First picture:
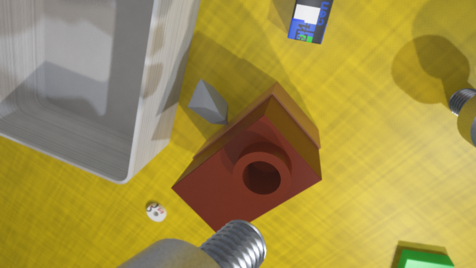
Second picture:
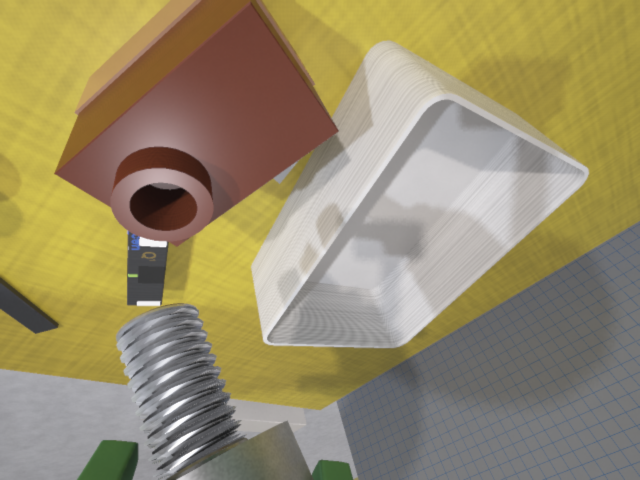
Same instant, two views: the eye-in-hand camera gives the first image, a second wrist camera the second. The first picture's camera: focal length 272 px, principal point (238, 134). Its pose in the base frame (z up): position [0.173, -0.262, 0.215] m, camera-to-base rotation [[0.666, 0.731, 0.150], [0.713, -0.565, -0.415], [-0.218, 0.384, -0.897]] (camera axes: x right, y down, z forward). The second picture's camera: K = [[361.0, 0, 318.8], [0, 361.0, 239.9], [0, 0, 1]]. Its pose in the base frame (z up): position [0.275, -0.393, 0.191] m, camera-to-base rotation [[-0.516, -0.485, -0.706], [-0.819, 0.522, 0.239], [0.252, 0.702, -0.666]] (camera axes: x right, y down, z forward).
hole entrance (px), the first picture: (261, 178)
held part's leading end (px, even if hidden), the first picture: (244, 242)
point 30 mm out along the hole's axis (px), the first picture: (251, 214)
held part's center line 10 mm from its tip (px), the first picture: (231, 256)
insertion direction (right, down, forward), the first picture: [0.22, -0.38, 0.90]
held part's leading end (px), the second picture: (158, 322)
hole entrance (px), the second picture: (164, 208)
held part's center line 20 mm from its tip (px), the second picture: (184, 399)
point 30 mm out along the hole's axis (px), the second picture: (160, 276)
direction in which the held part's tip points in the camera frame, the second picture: [-0.47, -0.79, 0.40]
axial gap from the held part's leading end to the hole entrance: 45.8 mm
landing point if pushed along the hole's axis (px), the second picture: (164, 205)
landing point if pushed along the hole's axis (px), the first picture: (260, 179)

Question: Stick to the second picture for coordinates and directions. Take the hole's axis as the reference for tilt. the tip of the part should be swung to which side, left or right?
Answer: right

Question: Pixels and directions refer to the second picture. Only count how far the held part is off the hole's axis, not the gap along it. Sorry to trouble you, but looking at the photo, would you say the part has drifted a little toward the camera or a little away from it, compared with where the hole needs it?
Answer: toward

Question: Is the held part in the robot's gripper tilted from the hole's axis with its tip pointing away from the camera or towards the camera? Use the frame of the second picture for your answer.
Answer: towards

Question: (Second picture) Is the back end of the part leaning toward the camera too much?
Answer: No
